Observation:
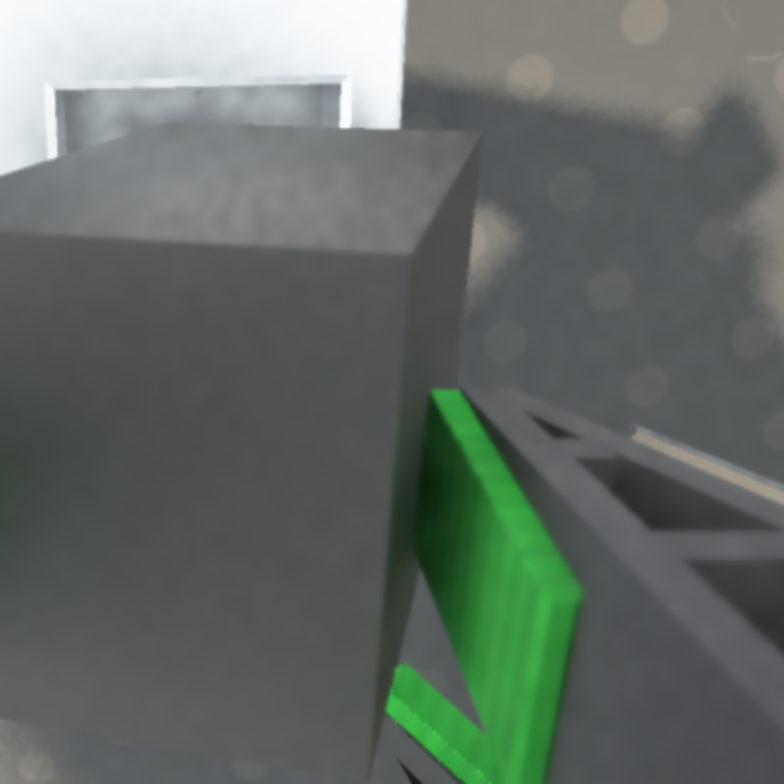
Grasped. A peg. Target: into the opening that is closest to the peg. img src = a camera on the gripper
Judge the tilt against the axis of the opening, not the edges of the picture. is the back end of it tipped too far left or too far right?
left
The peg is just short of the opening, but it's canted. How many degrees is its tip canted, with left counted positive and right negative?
-17°
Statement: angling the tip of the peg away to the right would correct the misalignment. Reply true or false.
false
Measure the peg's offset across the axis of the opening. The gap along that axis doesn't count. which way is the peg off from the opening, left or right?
right
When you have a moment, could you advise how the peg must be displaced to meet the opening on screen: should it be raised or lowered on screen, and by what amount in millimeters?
Raised, 2.9 mm
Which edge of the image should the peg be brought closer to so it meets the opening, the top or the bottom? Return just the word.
top
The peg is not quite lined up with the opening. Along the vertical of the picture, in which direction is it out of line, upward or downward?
Downward
